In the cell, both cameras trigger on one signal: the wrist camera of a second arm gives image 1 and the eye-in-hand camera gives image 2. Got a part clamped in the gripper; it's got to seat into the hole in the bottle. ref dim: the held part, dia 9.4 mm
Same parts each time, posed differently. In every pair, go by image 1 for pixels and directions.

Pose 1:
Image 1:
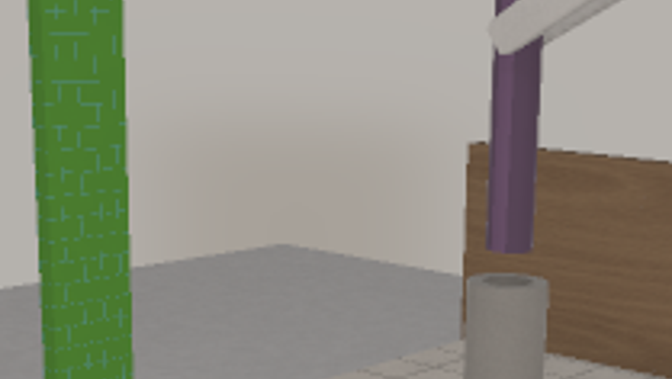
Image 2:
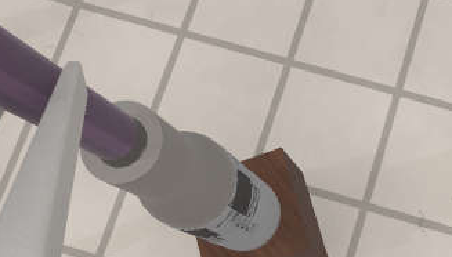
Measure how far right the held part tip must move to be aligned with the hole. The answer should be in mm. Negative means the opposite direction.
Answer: 0.1

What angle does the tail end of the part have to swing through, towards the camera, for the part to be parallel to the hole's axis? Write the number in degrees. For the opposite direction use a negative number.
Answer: 0

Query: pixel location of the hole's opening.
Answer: [507, 280]

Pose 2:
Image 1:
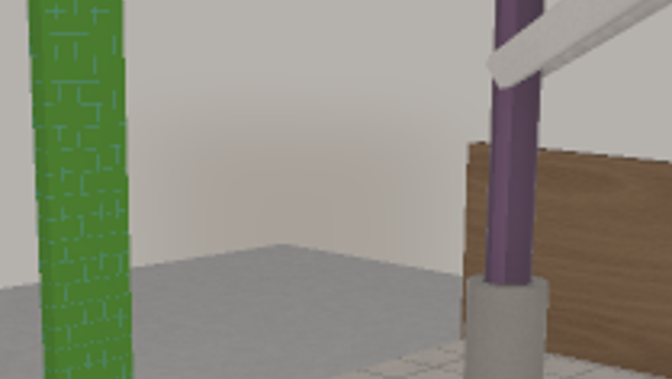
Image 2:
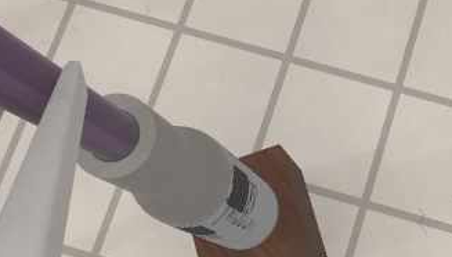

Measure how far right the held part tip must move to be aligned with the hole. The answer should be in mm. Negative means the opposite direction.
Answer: 0.0

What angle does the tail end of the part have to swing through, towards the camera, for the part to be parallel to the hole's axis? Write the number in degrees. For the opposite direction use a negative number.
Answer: 0

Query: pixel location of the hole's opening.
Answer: [507, 280]

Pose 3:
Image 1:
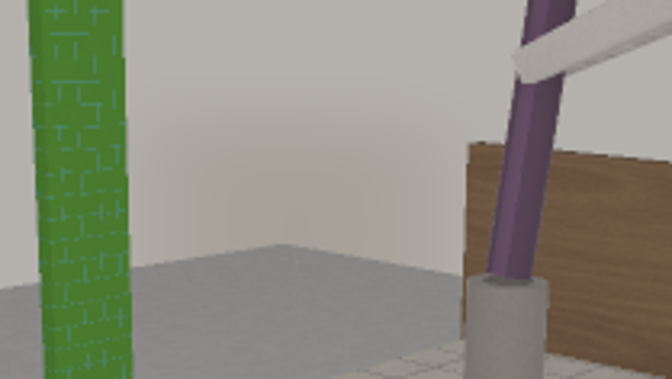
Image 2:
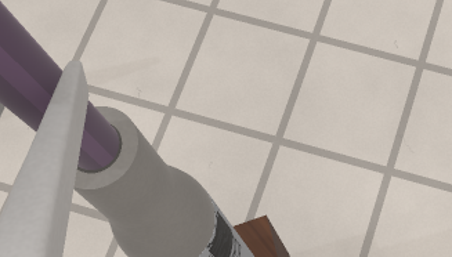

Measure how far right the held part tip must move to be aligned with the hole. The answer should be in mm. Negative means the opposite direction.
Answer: -0.1

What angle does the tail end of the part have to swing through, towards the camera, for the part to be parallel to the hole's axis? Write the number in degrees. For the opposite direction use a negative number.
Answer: 3

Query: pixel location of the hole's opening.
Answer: [507, 280]

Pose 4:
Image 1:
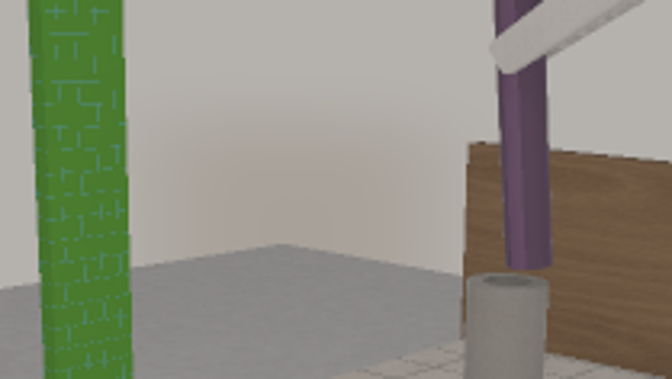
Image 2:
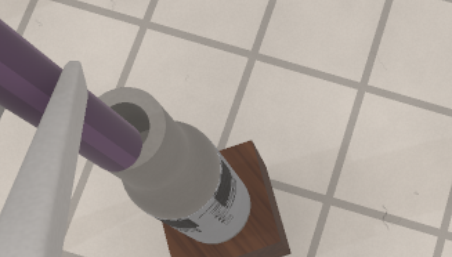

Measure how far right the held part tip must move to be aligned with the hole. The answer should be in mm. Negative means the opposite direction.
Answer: -4.0

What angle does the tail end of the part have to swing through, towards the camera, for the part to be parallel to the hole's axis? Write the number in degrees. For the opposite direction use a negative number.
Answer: -4

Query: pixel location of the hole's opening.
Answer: [507, 280]

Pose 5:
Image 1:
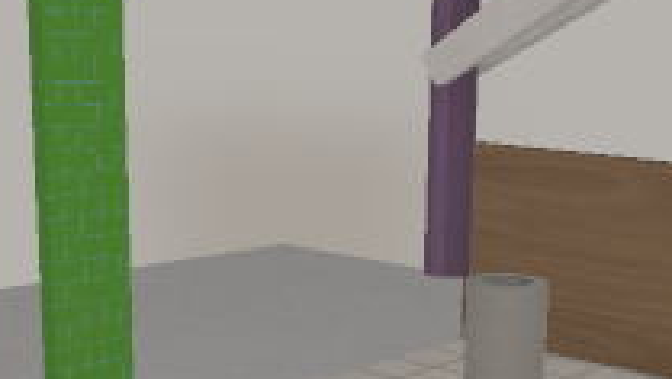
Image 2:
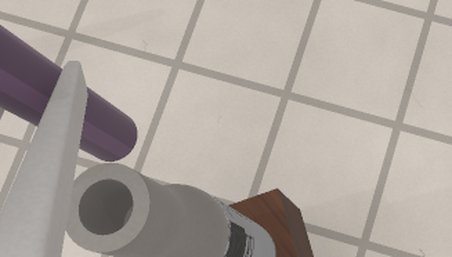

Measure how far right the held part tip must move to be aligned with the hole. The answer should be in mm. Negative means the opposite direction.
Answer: 12.1

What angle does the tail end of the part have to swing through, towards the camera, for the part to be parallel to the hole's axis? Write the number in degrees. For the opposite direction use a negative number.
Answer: 0

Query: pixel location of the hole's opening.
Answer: [507, 280]
